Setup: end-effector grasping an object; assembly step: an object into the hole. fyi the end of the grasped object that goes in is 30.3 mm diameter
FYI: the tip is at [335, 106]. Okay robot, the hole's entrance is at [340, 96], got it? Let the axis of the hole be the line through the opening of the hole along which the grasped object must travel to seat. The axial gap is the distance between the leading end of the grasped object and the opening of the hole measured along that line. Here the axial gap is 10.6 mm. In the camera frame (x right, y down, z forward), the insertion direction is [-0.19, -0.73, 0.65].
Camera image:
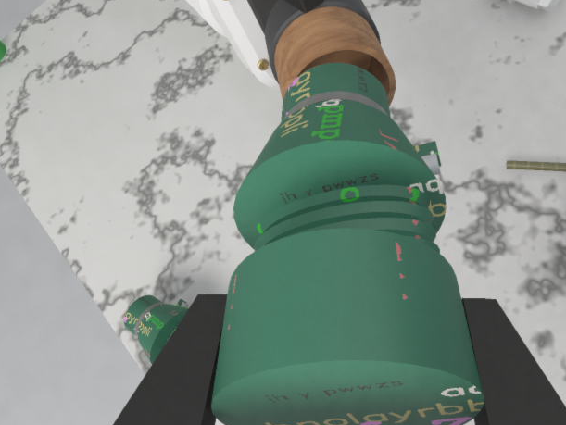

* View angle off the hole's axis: 38 degrees

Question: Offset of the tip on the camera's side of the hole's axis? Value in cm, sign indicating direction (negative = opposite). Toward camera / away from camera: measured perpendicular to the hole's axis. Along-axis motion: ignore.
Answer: 0.54
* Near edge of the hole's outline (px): [325, 54]
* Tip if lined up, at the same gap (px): [347, 117]
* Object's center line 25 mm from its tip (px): [337, 167]
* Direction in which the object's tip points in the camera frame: [0.00, -0.75, 0.66]
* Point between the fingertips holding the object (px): [344, 304]

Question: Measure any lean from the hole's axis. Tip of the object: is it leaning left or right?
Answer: Right.

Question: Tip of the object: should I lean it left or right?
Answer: Left.
